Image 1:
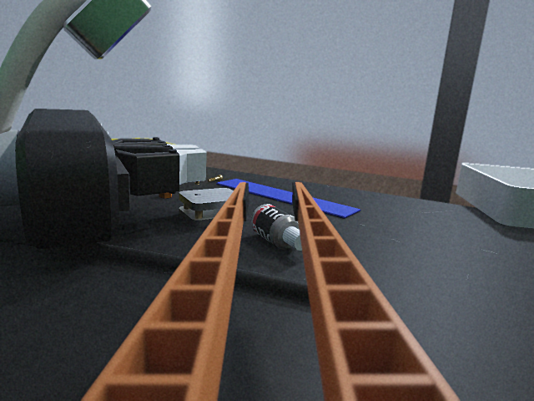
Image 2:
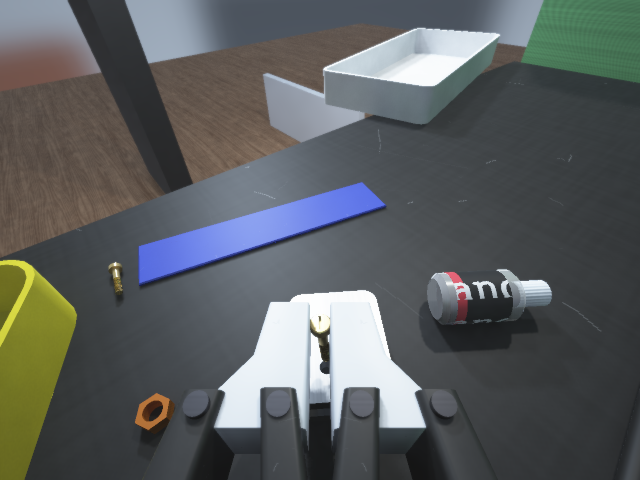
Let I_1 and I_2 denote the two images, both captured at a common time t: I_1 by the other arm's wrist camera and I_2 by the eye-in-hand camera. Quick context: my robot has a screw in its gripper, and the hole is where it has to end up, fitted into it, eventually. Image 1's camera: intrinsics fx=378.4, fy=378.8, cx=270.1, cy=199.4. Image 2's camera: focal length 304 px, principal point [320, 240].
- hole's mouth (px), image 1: [197, 194]
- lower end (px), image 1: [197, 184]
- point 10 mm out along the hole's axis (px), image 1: [197, 180]
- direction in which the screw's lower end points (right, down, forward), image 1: [-0.04, 0.98, 0.21]
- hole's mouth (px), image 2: [326, 367]
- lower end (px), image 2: [326, 357]
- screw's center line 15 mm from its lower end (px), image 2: [321, 330]
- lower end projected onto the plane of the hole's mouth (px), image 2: [326, 368]
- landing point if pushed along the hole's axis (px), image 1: [196, 194]
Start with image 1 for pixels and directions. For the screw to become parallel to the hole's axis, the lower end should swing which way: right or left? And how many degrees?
Unclear from this view: somewhere between 8 degrees left and 39 degrees right. A closer look or another angle would help.
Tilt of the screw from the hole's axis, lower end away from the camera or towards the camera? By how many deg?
Can't tell exactly from this view: probably between 24 degrees towards and 23 degrees away. I'd look again from closer, or from another side.
